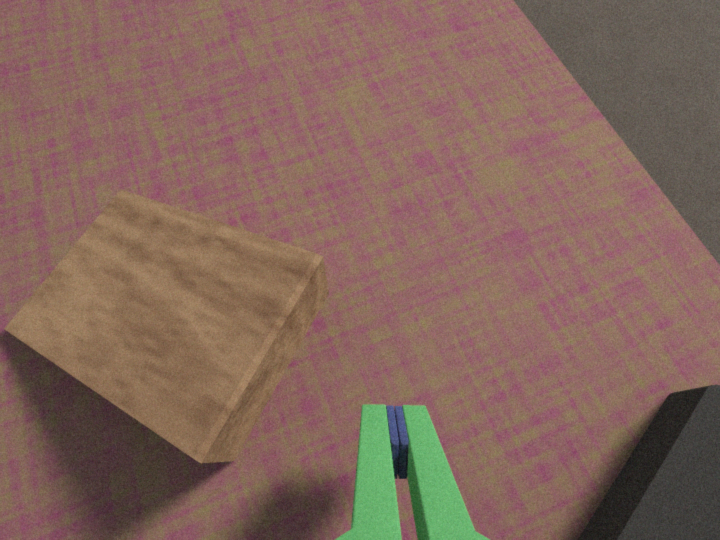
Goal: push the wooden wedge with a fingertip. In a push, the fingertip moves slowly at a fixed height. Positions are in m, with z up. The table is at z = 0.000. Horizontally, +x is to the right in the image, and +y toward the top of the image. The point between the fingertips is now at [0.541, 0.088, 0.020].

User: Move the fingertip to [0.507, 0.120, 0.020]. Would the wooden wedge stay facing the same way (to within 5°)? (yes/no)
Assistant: no

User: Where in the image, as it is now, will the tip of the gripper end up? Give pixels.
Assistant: [272, 303]

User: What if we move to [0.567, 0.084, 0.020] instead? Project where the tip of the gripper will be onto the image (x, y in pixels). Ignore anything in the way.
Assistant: [492, 438]
